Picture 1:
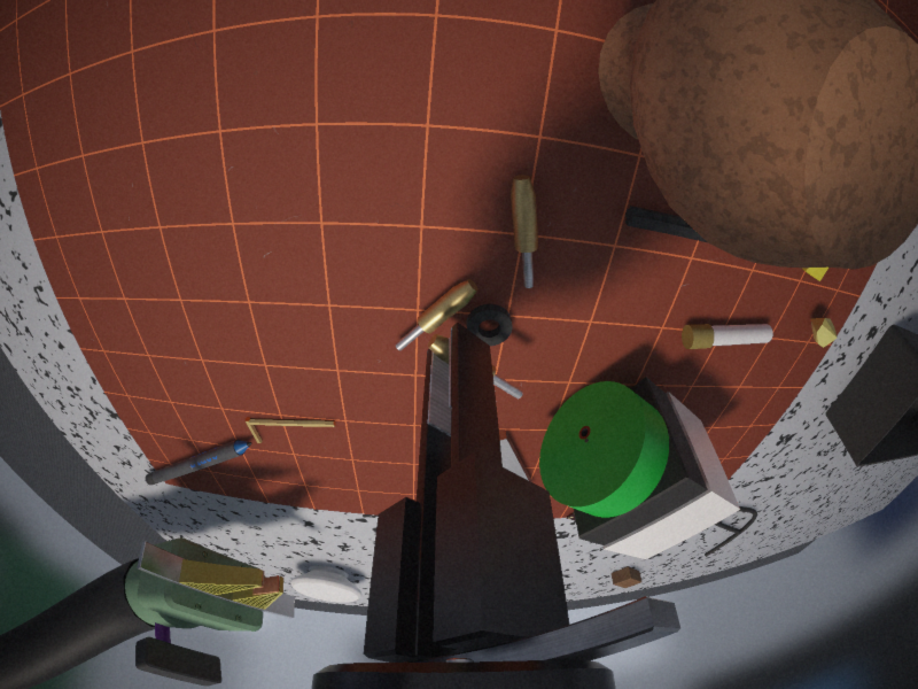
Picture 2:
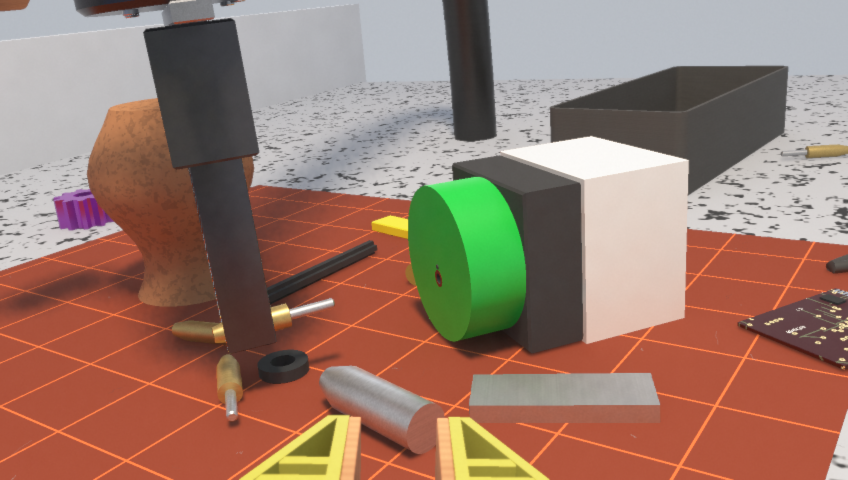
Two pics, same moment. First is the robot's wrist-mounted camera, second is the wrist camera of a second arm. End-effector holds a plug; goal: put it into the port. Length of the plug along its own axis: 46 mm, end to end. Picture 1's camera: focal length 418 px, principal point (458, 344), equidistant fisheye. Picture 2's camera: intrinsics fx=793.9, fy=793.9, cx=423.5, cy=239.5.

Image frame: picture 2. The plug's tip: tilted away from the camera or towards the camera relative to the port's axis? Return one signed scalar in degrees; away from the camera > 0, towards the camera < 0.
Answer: -1

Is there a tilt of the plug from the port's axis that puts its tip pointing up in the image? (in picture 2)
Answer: Yes

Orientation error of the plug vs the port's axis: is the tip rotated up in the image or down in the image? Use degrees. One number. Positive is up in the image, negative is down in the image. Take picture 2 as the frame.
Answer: 3
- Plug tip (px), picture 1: (520, 395)
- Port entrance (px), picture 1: (584, 432)
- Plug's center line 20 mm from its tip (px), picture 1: (484, 373)
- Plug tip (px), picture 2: (333, 302)
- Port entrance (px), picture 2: (438, 278)
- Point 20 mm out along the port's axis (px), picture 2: (392, 288)
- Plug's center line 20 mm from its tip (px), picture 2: (283, 316)
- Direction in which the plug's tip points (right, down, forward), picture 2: [0.91, -0.23, 0.33]
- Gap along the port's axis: 44 mm
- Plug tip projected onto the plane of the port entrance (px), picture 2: (438, 279)
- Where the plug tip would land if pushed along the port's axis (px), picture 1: (584, 431)

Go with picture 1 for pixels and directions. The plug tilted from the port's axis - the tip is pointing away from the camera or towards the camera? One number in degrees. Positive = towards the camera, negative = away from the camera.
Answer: 3
